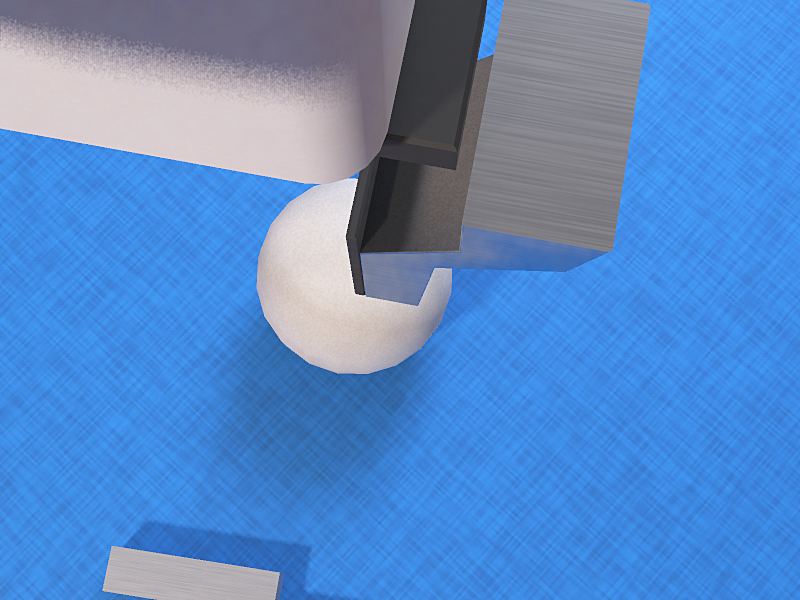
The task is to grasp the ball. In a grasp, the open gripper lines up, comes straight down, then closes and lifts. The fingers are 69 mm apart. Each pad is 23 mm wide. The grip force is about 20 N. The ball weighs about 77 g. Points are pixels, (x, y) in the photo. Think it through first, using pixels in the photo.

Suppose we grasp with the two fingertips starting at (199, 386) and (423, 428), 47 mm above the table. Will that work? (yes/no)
Way in: clear.
Between the pads: nothing. They close 9 mm to the side of it.
Answer: no
